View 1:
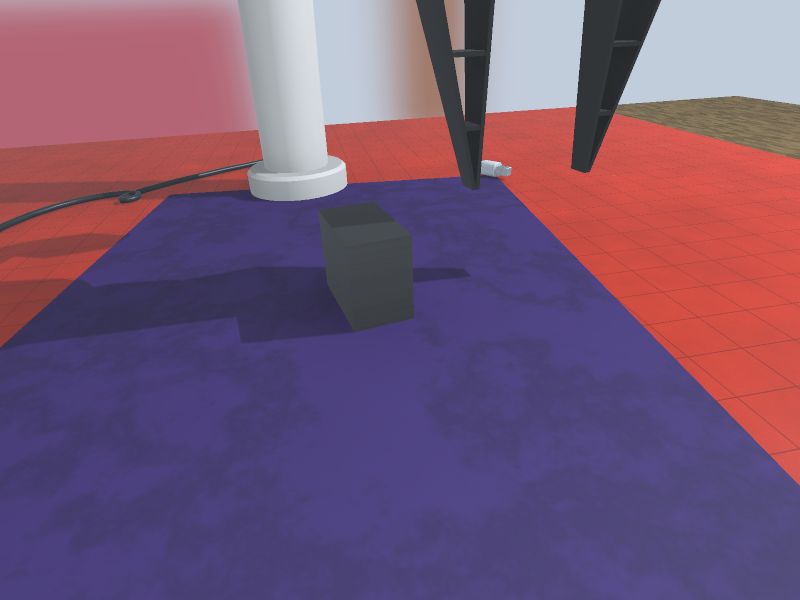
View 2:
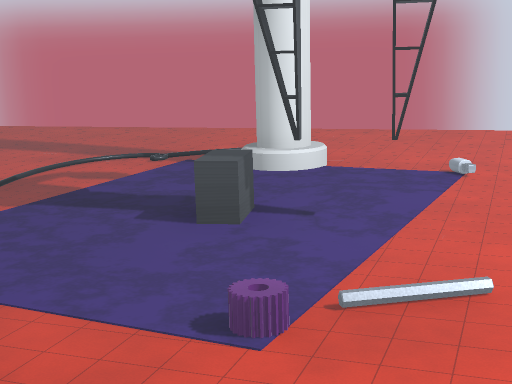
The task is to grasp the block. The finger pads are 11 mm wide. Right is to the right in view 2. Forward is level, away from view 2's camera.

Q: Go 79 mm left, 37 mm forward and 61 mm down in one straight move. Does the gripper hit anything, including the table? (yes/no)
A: yes
